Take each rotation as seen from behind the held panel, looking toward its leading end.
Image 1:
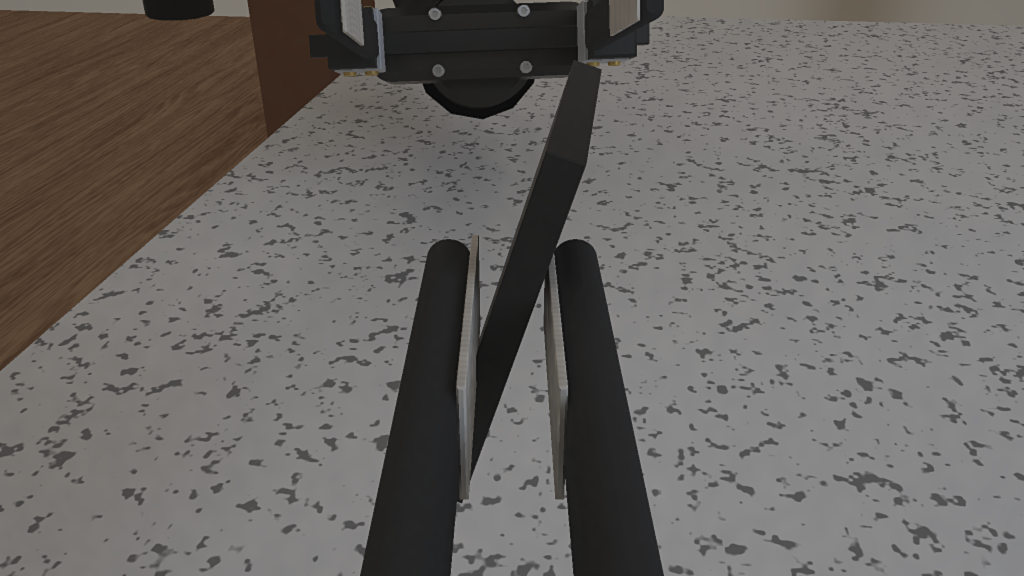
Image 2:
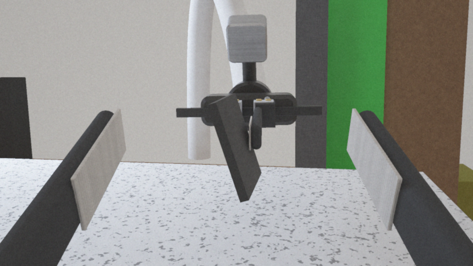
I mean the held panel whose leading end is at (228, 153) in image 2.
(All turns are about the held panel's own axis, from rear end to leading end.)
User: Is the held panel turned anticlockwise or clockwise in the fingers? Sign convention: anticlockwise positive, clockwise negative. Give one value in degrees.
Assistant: -17
